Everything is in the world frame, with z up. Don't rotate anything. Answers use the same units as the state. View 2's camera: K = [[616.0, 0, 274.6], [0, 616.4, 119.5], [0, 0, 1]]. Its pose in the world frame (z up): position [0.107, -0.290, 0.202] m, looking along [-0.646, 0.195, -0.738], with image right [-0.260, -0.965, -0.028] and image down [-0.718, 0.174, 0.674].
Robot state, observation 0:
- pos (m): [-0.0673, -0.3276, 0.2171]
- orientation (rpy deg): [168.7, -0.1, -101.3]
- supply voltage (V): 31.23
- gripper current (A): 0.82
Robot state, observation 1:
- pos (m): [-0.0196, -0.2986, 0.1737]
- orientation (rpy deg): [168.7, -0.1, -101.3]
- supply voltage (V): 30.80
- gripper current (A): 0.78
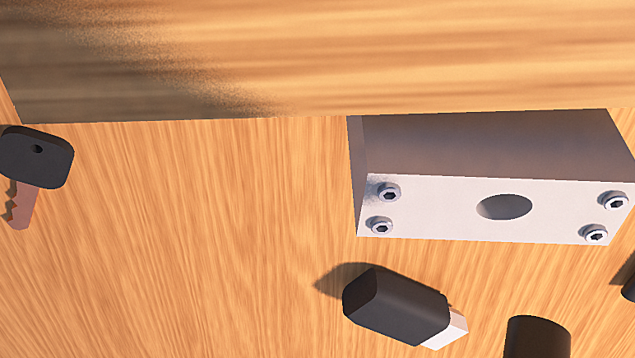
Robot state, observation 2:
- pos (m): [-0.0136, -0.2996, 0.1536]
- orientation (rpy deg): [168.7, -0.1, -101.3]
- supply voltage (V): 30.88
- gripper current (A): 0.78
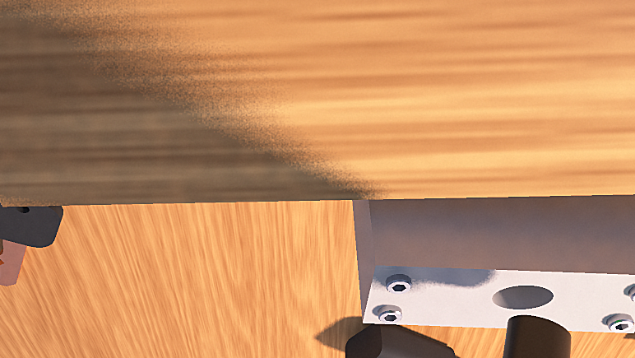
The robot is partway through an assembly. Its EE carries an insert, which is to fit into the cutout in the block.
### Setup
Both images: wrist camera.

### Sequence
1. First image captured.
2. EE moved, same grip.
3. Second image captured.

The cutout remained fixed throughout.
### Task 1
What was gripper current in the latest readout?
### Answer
0.78 A
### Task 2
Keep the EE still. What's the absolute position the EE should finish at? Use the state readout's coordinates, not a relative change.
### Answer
[-0.0136, -0.2996, 0.1536]
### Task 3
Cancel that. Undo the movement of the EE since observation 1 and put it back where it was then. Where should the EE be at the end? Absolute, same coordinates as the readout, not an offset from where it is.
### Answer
[-0.0196, -0.2986, 0.1737]
